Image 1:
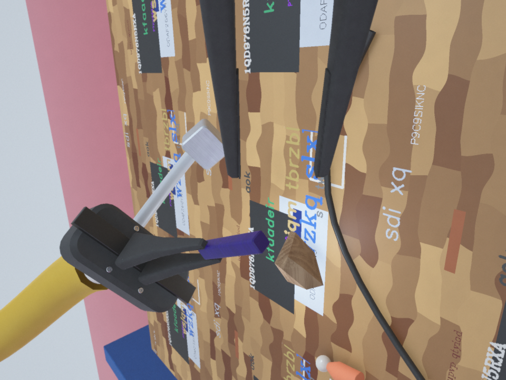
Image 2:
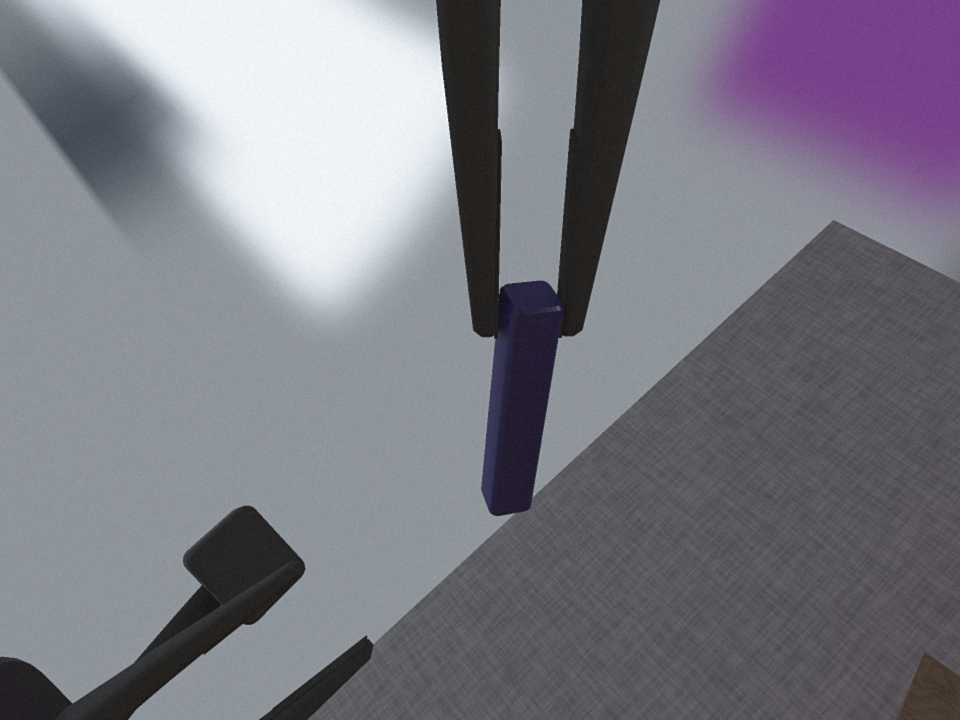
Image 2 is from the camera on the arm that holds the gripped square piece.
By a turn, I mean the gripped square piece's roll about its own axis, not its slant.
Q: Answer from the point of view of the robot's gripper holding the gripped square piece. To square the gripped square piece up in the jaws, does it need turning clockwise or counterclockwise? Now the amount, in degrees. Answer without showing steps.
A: 15° clockwise

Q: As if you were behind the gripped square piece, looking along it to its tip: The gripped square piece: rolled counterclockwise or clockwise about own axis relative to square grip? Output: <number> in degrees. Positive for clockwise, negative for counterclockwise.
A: -15
